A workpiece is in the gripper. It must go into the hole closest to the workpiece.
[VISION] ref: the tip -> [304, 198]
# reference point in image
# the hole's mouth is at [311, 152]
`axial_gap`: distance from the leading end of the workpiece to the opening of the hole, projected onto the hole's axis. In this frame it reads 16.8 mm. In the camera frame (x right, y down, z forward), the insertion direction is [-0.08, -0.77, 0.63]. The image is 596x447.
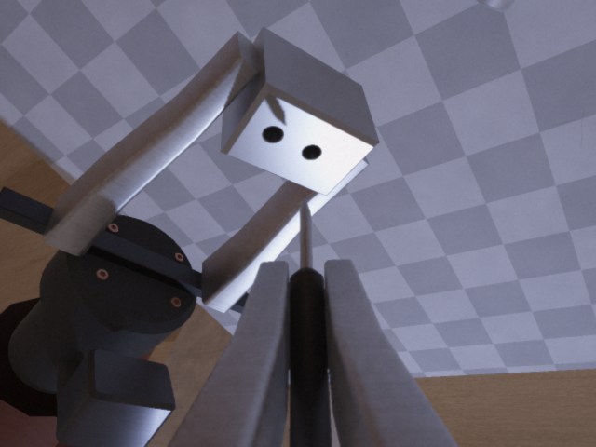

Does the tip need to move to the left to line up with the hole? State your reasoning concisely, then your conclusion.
Tip at [304, 198], hole at [311, 152]
Gap along the axis ≈ 16.8 mm
Pushed straight in, it lands at [300, 160]
Its miss has a component of 12.4 px to the left
Scale that way ≈ 3.1 px/mm
Offset = 12.4 / 3.1 = 4.0 mm
So: No

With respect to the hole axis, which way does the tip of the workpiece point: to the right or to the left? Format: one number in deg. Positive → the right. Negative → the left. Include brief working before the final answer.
Tip at [304, 198]
50 mm back along its center line: [308, 368]
If it were straight, that would be at [324, 361]
The difference has a component of 17.2 px to the left
At about 4.39 px/mm, that's 17.2 / 4.39 = 3.9 mm
Its rear end leans asin(3.9 / 50) = 4° that way, so its tip points to the right
So: +4

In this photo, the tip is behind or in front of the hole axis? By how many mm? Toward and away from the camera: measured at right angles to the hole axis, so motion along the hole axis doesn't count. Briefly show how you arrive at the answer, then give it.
Tip at [304, 198], hole at [311, 152]
Gap along the axis ≈ 16.8 mm
Pushed straight in, it lands at [300, 160]
Its miss has a component of 6.2 px away from the viewer
Scale that way ≈ 2.33 px/mm
Offset = 6.2 / 2.33 = 2.7 mm
So: Behind, 2.7 mm

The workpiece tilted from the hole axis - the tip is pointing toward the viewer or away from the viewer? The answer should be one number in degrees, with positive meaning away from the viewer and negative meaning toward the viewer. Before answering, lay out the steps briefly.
Tip at [304, 198]
50 mm back along its center line: [308, 368]
If it were straight, that would be at [324, 361]
The difference has a component of 5.4 px away from the viewer
At about 1.62 px/mm, that's 5.4 / 1.62 = 3.3 mm
Its rear end leans asin(3.3 / 50) = 4° that way, so its tip points toward the viewer
So: -4

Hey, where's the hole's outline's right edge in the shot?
[321, 151]

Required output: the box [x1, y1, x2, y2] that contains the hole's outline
[302, 145, 321, 159]

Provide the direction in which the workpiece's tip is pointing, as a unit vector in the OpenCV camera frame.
[-0.01, -0.82, 0.57]

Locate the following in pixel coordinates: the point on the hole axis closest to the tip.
[317, 190]
